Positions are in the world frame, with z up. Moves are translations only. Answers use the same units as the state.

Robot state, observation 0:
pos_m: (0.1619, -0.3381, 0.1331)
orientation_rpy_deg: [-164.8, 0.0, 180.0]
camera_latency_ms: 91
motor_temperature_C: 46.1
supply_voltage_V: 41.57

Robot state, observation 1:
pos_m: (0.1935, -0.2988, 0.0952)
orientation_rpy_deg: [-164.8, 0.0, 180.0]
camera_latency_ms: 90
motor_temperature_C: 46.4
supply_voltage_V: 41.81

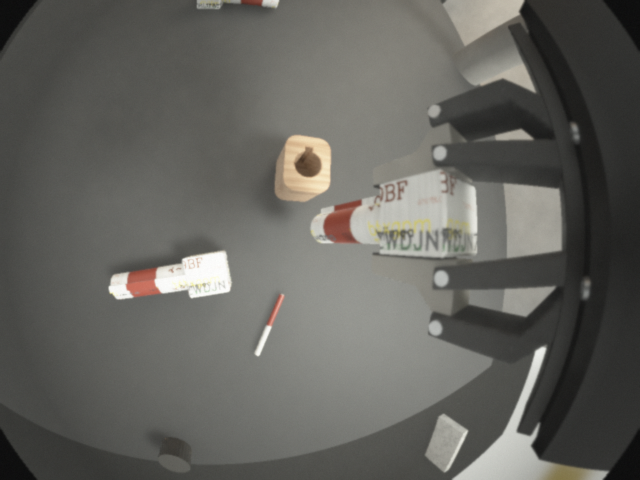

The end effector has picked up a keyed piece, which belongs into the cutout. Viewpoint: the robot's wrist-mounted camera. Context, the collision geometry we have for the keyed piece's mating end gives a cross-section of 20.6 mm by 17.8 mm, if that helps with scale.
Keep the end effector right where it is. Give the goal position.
(0.1935, -0.2988, 0.0952)
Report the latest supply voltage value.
41.81 V
